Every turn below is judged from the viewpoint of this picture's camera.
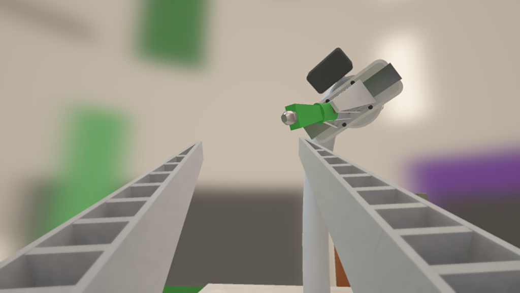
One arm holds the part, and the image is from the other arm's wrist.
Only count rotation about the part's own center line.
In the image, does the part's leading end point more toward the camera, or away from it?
toward
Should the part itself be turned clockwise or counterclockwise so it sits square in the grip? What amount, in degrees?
21° counterclockwise
